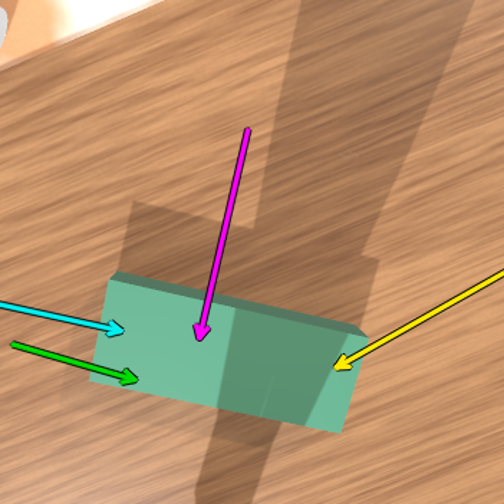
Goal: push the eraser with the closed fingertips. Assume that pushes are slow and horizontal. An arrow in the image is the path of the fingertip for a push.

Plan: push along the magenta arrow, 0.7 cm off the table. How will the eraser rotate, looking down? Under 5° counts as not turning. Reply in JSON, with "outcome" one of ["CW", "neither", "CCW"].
{"outcome": "CCW"}
